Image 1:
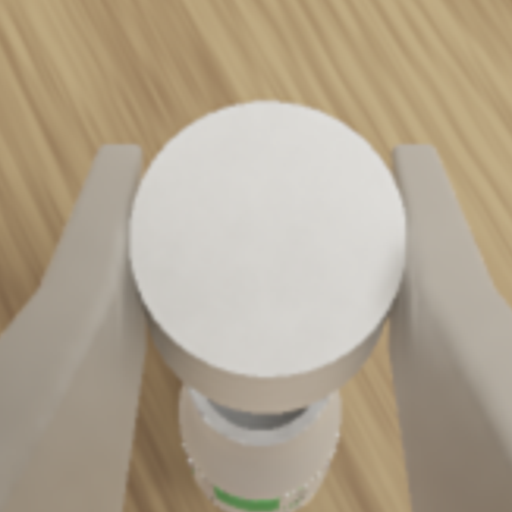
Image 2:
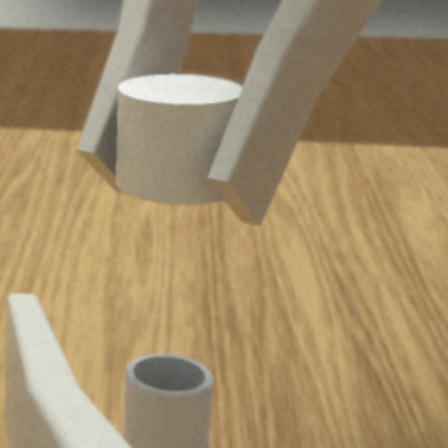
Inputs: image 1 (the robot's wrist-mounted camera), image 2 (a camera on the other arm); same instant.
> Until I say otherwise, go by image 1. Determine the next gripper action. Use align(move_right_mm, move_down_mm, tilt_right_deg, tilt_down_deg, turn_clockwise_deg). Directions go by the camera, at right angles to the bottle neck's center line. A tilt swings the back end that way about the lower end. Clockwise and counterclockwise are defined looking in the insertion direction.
align(-0.4, 0.3, 0, 0, 0)

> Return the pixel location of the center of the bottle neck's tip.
(260, 366)

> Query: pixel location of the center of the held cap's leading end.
(265, 286)

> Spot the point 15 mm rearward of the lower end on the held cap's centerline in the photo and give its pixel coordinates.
(267, 247)

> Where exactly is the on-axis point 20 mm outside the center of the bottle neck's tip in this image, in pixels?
(260, 333)

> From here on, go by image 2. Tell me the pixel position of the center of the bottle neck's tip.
(169, 373)

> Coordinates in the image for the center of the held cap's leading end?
(176, 185)

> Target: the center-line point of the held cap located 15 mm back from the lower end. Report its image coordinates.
(179, 111)

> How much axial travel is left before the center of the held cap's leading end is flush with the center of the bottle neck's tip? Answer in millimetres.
41.2 mm

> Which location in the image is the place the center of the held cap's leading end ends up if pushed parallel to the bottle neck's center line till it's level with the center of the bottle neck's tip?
(166, 373)

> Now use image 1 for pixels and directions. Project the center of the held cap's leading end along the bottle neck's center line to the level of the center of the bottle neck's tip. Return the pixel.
(264, 363)
